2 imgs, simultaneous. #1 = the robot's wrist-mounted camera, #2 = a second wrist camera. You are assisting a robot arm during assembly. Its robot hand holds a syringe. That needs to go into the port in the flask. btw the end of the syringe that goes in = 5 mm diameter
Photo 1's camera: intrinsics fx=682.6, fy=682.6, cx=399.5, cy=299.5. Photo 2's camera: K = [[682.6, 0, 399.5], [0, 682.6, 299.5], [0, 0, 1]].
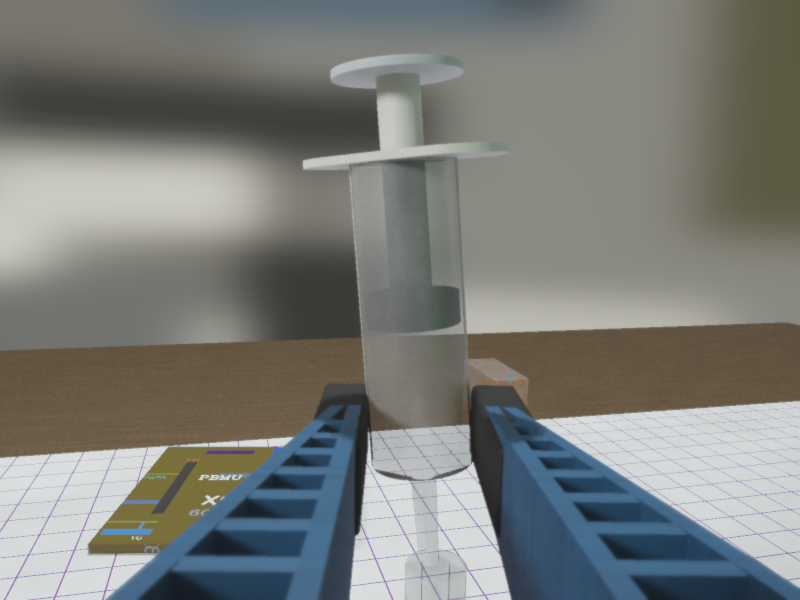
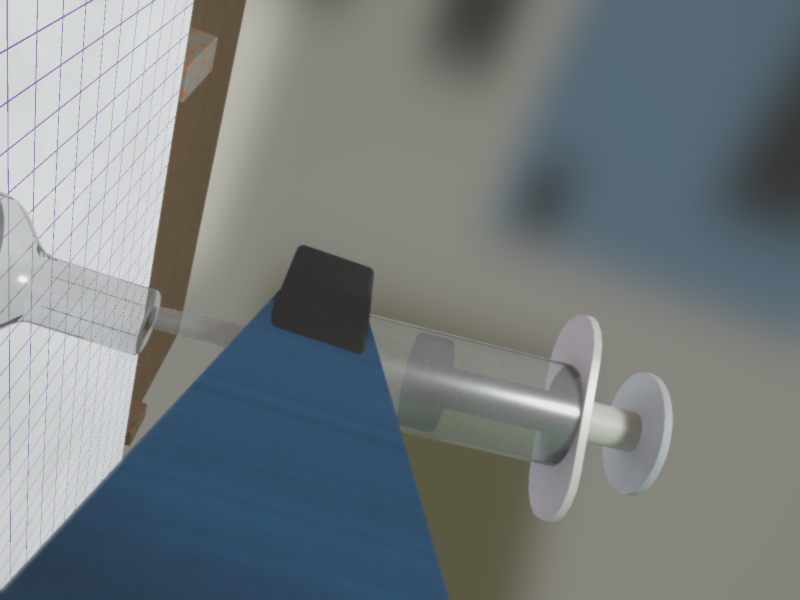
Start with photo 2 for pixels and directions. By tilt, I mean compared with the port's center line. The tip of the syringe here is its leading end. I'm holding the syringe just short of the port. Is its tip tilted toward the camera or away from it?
Away from the camera.

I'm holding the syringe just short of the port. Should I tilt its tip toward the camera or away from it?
Toward the camera.

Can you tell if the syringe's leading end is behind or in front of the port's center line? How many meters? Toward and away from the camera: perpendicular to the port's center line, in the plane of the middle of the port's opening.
0.000 m

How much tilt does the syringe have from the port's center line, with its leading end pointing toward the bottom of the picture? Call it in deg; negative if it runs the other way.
4

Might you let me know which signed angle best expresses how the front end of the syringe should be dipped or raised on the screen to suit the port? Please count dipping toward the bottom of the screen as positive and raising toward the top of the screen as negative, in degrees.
-4°

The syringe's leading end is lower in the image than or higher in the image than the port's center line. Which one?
higher
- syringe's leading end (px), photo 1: (428, 560)
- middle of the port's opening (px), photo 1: (435, 563)
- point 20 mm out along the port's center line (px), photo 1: (438, 468)
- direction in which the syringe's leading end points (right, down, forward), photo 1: [0.07, 0.99, 0.15]
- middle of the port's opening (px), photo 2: (148, 323)
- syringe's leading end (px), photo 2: (152, 316)
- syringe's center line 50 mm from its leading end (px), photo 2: (417, 380)
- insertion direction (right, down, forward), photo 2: [-0.94, -0.32, -0.14]
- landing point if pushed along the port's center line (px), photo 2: (151, 316)
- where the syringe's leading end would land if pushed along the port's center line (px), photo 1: (428, 562)

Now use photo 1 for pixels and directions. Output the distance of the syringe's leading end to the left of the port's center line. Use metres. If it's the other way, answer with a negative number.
0.001

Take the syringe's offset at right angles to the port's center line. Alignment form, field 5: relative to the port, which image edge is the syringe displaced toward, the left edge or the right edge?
Left edge
